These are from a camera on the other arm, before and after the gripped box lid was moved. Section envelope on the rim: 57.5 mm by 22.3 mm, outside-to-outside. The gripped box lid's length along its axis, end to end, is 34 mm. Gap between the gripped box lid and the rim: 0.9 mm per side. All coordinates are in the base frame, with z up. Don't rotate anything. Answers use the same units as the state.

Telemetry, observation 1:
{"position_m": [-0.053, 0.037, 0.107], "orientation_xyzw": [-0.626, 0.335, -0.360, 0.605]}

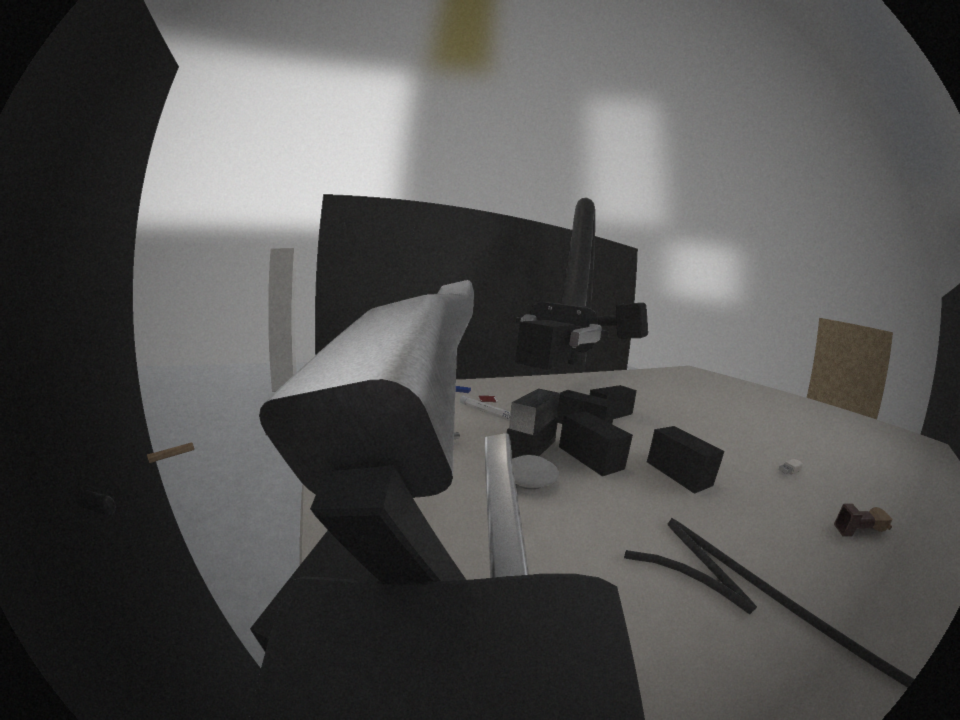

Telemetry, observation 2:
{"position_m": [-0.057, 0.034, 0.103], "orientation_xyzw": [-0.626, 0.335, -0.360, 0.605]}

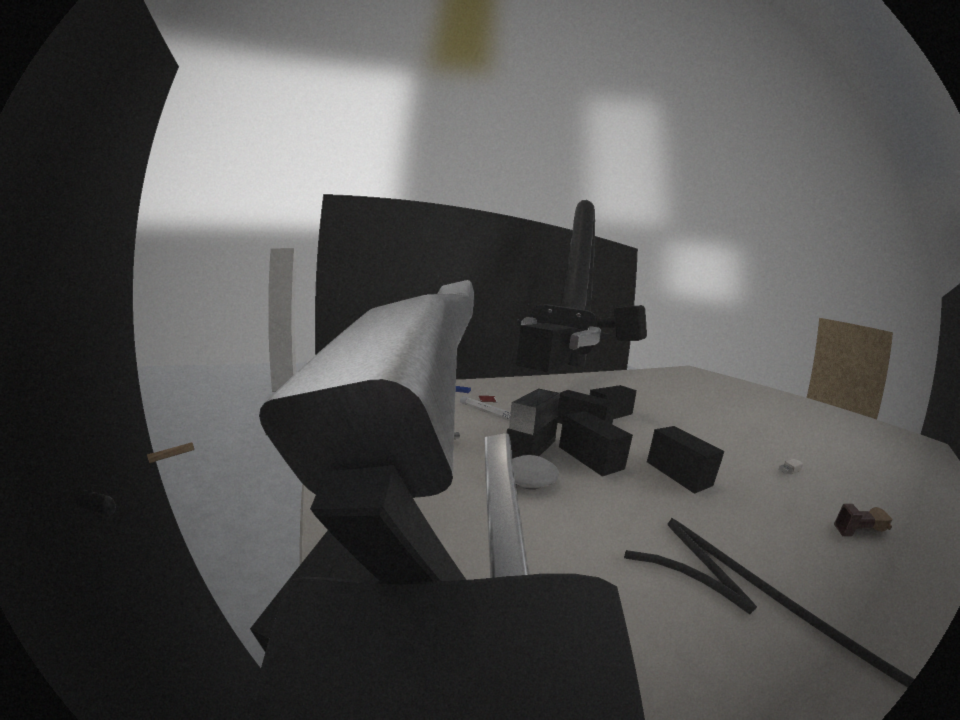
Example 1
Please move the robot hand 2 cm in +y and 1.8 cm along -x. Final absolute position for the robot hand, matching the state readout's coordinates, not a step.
[-0.075, 0.054, 0.103]

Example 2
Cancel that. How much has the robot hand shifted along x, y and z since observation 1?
[-0.004, -0.003, -0.004]
